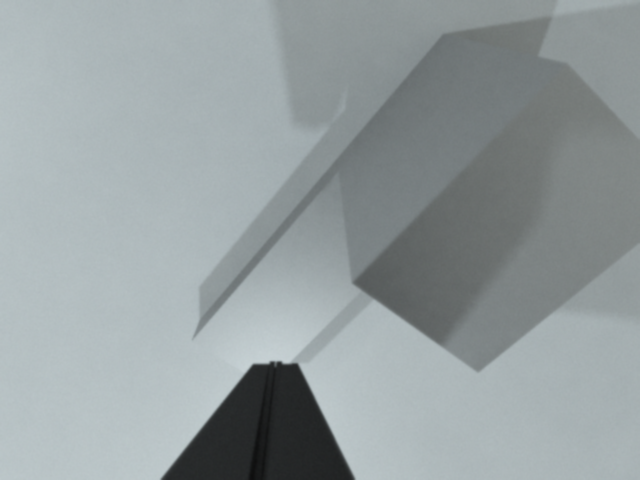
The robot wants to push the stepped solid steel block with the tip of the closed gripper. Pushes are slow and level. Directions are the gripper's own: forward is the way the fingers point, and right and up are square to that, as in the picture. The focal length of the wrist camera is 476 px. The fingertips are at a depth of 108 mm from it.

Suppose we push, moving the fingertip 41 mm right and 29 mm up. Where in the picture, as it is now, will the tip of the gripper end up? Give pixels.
[475, 281]

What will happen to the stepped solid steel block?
It slides, and turns counterclockwise by about 20° (seen from above).
